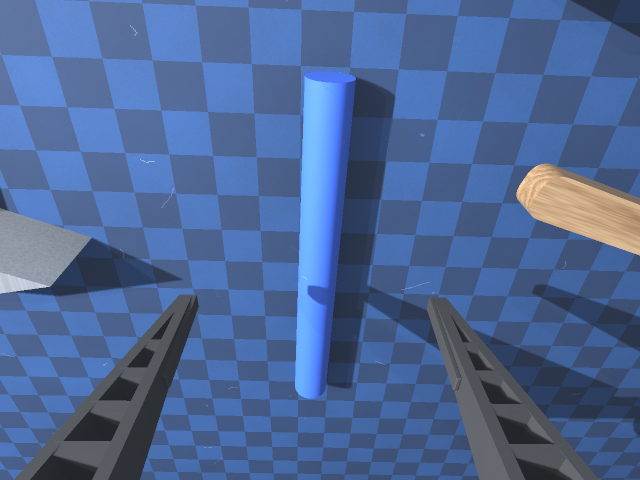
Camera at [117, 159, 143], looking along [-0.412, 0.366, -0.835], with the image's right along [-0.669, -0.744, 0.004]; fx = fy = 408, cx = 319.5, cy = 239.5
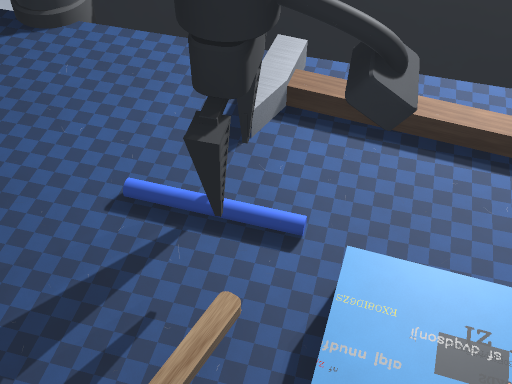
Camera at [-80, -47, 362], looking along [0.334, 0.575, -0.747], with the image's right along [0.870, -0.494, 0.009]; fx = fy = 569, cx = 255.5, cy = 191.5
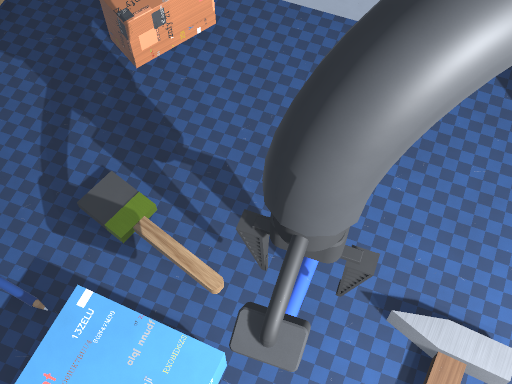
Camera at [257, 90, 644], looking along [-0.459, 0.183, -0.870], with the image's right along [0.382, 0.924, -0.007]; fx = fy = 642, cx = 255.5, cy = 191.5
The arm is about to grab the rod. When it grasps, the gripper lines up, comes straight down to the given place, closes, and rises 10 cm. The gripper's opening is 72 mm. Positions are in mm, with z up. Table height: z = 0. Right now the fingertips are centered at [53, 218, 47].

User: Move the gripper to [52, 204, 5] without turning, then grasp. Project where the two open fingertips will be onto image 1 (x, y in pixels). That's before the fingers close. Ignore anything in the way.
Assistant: [250, 212] and [436, 214]

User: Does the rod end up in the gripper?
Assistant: Yes.
